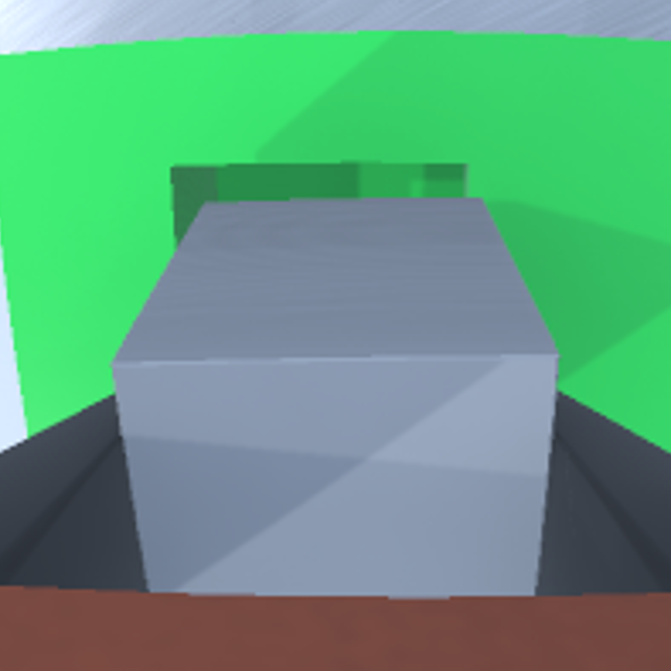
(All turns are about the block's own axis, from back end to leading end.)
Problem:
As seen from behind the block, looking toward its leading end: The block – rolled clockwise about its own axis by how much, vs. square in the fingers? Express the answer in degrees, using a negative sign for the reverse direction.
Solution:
-2

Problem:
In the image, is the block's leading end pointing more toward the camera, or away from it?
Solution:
Away

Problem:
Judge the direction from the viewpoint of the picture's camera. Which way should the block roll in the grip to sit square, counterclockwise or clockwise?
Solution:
Clockwise

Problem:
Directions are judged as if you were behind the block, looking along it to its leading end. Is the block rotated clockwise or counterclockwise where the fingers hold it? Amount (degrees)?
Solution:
Counterclockwise, 2°
